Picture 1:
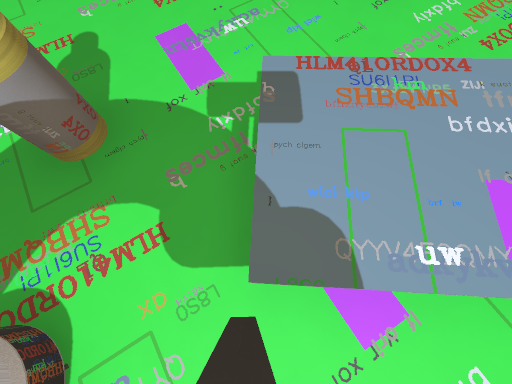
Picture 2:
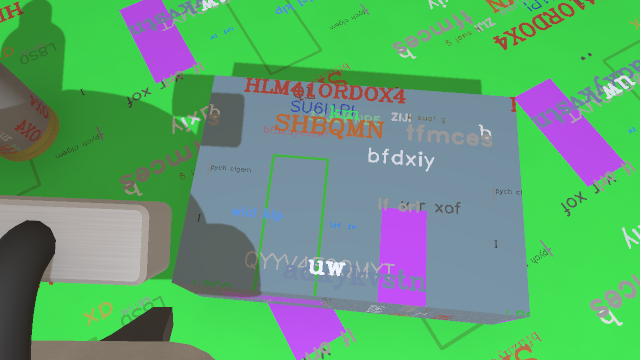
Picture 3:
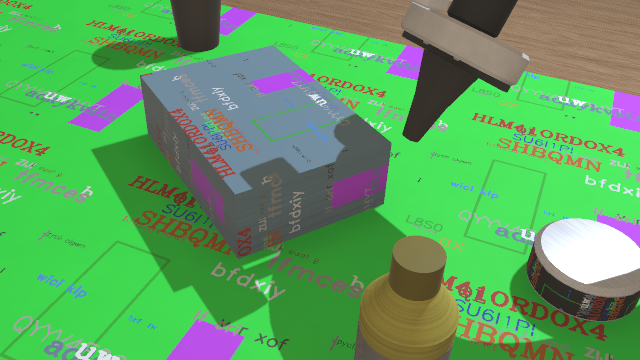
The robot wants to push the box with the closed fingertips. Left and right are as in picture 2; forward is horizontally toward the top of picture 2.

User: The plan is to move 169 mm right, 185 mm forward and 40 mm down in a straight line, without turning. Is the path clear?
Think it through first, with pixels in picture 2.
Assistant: Path of the gripper's tip: [164, 315] to [418, 79]
Height above the table: 65 mm to 25 mm
After 18 mm, a finger hits the box at [196, 284].
Answer: No
